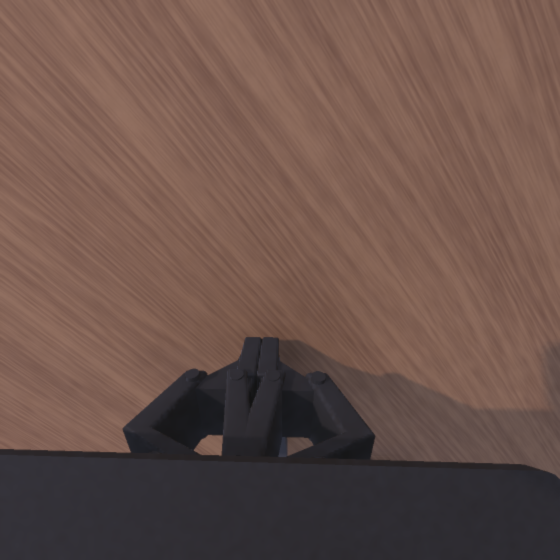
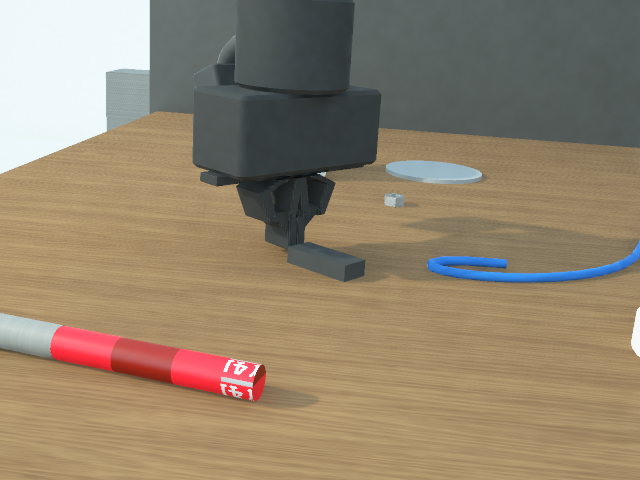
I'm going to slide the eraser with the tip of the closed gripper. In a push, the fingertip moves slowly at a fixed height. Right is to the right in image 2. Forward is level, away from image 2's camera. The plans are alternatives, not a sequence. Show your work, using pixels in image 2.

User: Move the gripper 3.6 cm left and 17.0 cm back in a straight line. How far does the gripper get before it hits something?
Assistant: Path of the gripper's tip: (284, 243) to (196, 338)
Height above the table: 0.7 cm to 0.7 cm
After 0.6 cm, a finger hits the eraser at (304, 243).
Answer: About 0.6 cm

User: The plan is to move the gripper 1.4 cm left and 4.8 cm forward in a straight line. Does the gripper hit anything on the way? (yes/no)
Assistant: Path of the gripper's tip: (284, 243) to (267, 224)
Height above the table: 0.7 cm to 0.7 cm
Nothing is in the way.
Answer: no

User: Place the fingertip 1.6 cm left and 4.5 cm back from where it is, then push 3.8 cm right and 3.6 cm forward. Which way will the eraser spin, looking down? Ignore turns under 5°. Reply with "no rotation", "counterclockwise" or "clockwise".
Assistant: Center of mass: (325, 261)
Path: (256, 262) to (316, 249)
Looking along the push, its line passes 1.9 cm left of the center of mass.
Pushing on the left turns it clockwise.
Answer: clockwise

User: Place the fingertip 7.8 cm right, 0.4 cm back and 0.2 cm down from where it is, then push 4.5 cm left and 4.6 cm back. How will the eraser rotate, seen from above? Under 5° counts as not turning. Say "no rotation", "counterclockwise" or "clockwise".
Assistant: Center of mass: (325, 261)
Path: (397, 254) to (333, 271)
Looking along the push, its line passes 1.8 cm left of the center of mass.
Pushing on the left turns it clockwise.
Answer: clockwise

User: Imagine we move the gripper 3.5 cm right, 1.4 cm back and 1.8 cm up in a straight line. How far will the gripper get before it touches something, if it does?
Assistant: Path of the gripper's tip: (284, 243) to (337, 227)
Height above the table: 0.7 cm to 2.5 cm
After 0.4 cm, a finger hits the eraser at (309, 241).
Answer: About 0.4 cm

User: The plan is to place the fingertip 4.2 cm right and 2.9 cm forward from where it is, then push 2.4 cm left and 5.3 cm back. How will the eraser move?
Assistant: Center of mass: (325, 261)
Path: (344, 235) to (309, 255)
Looking along the push, its line passes 1.2 cm right of the center of mass.
Pushing on the right turns it counterclockwise.
Answer: It slides, and turns counterclockwise by about 40° (seen from above).

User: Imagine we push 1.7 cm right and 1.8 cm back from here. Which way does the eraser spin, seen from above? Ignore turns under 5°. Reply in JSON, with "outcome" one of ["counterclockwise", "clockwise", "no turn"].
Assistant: Center of mass: (325, 261)
Path: (284, 243) to (308, 252)
The line of the push goes through the center of mass.
That leaves almost no lever to turn it.
Answer: {"outcome": "no turn"}

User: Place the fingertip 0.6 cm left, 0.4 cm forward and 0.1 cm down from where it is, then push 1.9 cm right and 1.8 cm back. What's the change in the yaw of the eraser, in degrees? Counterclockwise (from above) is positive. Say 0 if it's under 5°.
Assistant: Center of mass: (325, 261)
Path: (275, 242) to (302, 252)
The line of the push goes through the center of mass.
That leaves almost no lever to turn it.
Answer: 0
